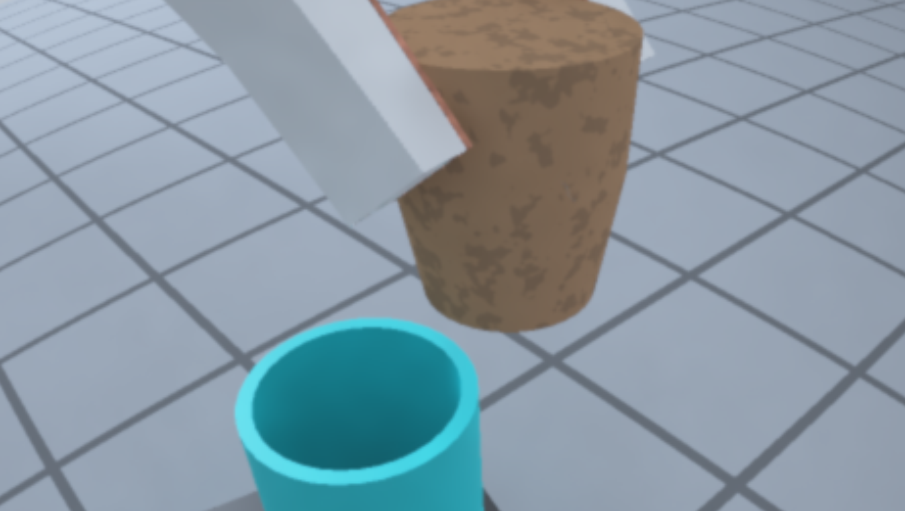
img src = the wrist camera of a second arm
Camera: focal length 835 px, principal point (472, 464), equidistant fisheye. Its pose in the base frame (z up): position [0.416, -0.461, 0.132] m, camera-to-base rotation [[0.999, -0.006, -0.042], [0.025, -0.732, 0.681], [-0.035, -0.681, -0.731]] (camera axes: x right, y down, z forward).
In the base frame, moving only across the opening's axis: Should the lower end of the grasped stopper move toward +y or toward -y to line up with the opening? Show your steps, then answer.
Move to the right ≈ -24.8 mm, along [0.99, 0.11, 0.00]
Move further from the camera ≈ -6.1 mm, along [-0.11, 0.99, 0.00]
y: -24.8 × 0.11 + -6.1 × 0.99 = -8.8 mm
=> -y
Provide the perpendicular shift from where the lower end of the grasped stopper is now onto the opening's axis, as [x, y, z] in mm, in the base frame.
[-24.0, -8.9, 0.0]
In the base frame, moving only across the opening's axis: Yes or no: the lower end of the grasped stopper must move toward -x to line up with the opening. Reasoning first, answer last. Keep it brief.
Move to the right ≈ -24.8 mm, along [0.99, 0.11, 0.00]
Move further from the camera ≈ -6.1 mm, along [-0.11, 0.99, 0.00]
x: -24.8 × 0.99 + -6.1 × -0.11 = -23.9 mm
=> Yes
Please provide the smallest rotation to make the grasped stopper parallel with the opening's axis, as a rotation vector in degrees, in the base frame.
[0, 0, 0]
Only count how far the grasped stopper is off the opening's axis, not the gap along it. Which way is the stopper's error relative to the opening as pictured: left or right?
Right
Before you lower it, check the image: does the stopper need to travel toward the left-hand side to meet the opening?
Yes
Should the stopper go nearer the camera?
Yes
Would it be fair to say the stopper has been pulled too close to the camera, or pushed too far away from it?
pushed
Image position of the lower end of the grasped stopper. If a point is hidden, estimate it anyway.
(509, 280)
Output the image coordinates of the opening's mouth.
(355, 392)
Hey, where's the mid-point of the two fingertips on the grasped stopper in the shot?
(516, 128)
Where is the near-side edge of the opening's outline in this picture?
(354, 470)
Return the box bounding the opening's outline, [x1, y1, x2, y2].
[252, 327, 461, 470]
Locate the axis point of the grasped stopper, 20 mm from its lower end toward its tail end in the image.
(507, 161)
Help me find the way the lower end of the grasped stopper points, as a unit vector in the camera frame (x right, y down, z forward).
[0.04, 0.68, 0.73]
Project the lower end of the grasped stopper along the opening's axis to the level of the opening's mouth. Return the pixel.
(509, 353)
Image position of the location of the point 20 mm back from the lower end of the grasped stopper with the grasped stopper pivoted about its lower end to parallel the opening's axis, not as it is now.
(507, 161)
